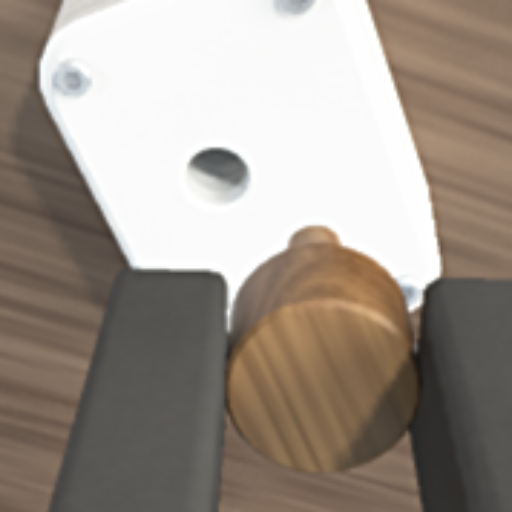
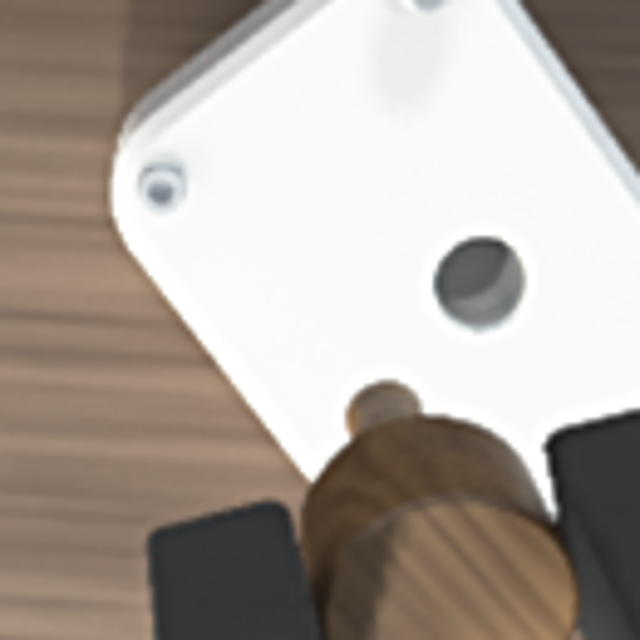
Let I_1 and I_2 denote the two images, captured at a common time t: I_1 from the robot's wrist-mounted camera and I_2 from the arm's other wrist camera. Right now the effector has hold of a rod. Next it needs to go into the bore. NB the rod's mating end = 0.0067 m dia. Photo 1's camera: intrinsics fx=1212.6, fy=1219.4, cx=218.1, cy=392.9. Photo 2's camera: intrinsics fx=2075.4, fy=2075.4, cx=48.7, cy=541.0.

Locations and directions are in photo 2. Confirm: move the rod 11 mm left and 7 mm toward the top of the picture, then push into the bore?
No. That move goes the wrong way. Tilt the rod's rear end 2.6 deg left and 9.4 deg toward the top of the picture, pivoting on its tip. Move the rod 11 mm right and 7 mm toward the top of the picture. Then push it straight in.
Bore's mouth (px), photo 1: (216, 179)
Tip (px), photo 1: (314, 251)
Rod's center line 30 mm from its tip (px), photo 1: (322, 382)
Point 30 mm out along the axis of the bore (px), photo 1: (203, 317)
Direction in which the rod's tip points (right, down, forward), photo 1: [0.05, -0.50, 0.87]
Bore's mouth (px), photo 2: (481, 282)
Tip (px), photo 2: (384, 416)
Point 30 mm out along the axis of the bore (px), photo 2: (540, 364)
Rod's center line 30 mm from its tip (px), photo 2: (446, 600)
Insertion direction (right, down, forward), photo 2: [0.05, -0.33, 0.94]
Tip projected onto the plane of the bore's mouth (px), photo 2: (358, 352)
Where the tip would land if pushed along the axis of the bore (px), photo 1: (312, 158)
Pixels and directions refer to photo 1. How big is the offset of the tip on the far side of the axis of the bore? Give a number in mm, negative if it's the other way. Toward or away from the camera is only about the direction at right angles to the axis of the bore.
-4
